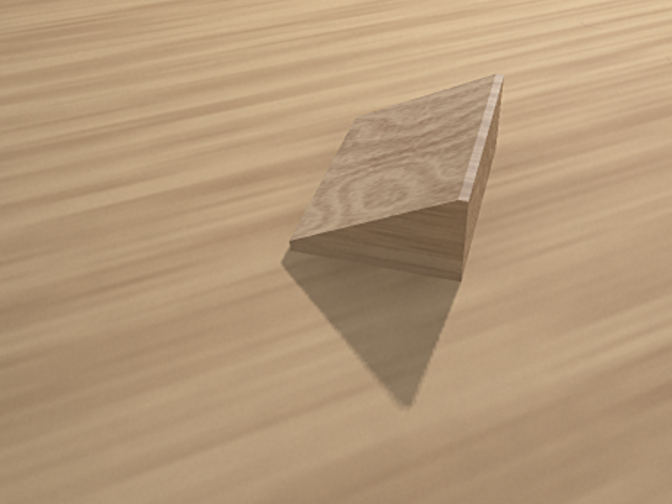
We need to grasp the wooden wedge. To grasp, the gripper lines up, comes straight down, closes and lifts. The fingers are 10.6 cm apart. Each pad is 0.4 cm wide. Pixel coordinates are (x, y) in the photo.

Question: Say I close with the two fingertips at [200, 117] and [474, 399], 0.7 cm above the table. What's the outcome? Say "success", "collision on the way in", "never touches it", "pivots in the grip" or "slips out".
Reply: never touches it
